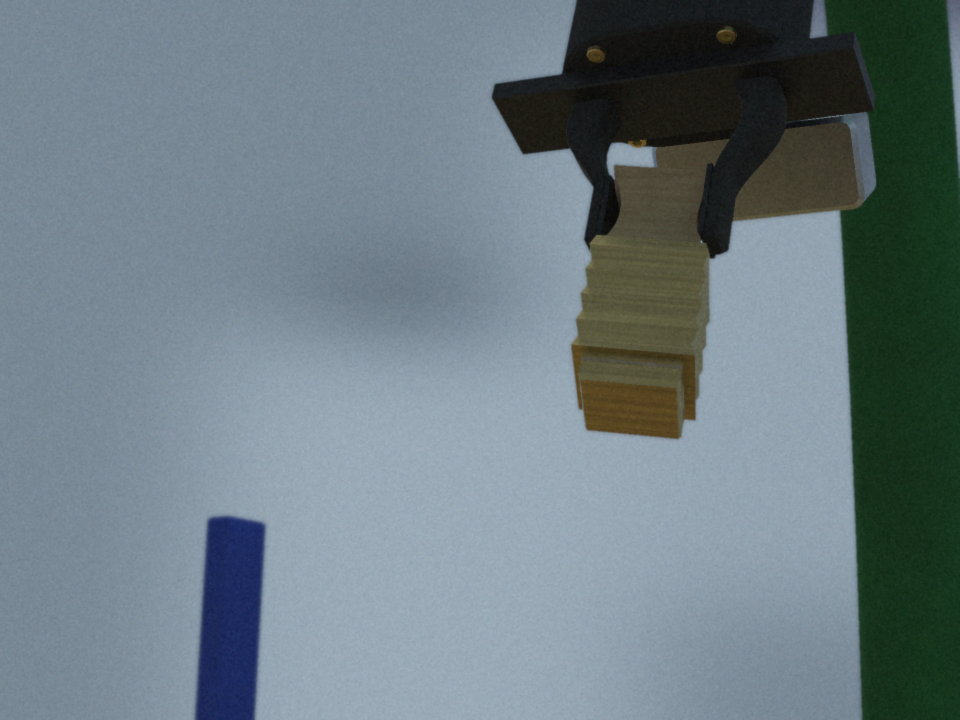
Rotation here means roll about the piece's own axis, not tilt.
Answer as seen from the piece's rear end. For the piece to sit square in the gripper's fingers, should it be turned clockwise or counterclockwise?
Clockwise
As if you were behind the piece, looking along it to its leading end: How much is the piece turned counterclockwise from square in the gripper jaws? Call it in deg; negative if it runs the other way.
16
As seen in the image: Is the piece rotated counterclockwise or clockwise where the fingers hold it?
Clockwise
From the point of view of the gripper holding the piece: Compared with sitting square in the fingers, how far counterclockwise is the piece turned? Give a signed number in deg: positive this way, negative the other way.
16
